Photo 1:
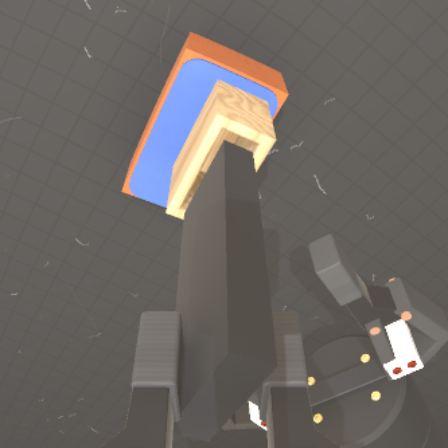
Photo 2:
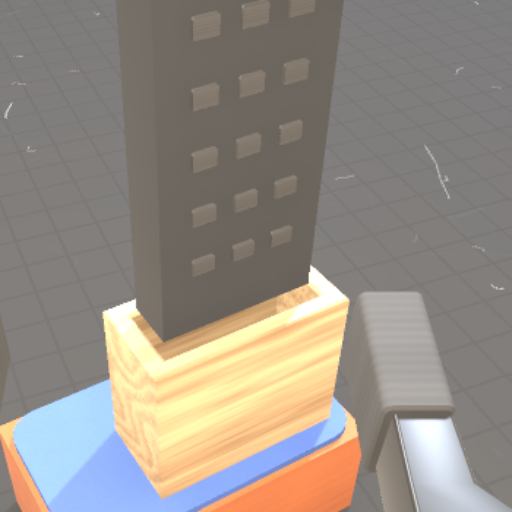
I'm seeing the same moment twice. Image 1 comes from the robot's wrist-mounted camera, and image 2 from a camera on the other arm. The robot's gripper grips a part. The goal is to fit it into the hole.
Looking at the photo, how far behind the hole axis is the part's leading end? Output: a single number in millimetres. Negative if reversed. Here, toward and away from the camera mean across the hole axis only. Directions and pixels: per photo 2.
-0.5

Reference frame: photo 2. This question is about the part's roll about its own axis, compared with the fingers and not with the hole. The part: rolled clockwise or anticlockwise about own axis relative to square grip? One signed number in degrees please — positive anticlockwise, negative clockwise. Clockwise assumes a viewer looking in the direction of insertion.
-26
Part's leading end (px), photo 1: (217, 183)
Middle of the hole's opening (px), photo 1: (218, 178)
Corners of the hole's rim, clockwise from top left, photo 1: (223, 129), (259, 145), (214, 221), (180, 209)
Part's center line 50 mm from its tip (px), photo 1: (216, 264)
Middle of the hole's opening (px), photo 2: (227, 304)
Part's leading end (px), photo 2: (223, 296)
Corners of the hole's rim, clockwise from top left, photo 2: (131, 315), (281, 257), (320, 293), (164, 358)
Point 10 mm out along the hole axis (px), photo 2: (228, 269)
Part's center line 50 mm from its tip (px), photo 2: (230, 85)
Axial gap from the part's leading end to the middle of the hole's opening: 2.9 mm
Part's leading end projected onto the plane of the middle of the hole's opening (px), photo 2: (223, 305)
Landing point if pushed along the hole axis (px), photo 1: (217, 179)

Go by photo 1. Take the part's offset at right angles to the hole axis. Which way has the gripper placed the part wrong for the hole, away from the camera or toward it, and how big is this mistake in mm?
Away from the camera, 0.8 mm.

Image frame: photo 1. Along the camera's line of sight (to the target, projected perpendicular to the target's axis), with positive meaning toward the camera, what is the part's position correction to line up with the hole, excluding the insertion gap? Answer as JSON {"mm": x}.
{"mm": 0.8}
